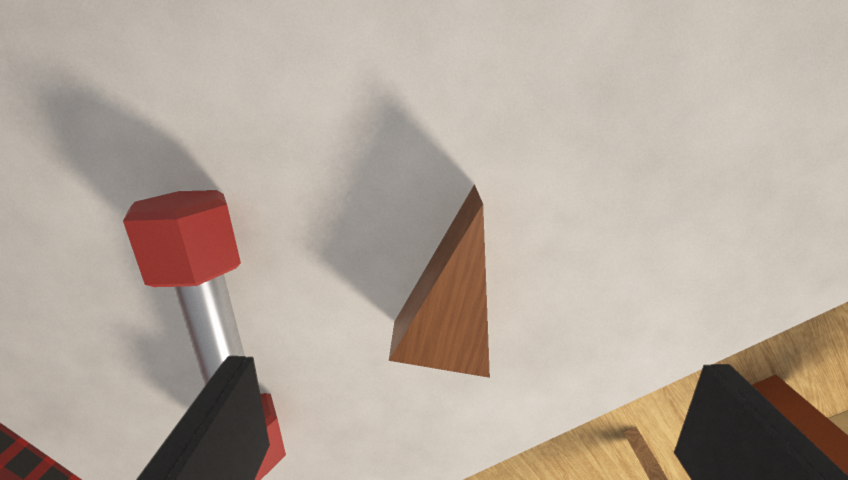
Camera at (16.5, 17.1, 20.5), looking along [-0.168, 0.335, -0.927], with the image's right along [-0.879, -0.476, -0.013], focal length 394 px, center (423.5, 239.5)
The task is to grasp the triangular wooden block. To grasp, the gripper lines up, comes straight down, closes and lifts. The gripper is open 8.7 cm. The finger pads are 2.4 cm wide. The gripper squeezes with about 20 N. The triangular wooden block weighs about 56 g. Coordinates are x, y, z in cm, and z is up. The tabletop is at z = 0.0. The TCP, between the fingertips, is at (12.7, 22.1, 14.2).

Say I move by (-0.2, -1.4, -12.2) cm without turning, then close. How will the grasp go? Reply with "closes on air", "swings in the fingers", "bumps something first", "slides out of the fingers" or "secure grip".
secure grip

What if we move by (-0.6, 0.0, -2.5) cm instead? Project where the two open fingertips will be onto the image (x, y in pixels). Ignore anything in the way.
(319, 338) and (644, 344)

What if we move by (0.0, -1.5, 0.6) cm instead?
(277, 371) and (769, 380)

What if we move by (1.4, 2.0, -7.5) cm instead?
(286, 278) and (507, 281)

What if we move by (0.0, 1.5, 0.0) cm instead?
(239, 448) and (638, 456)

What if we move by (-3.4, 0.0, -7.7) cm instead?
(417, 289) and (634, 292)

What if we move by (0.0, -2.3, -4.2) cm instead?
(347, 237) and (652, 241)

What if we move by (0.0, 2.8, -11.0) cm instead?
(331, 271) and (509, 274)
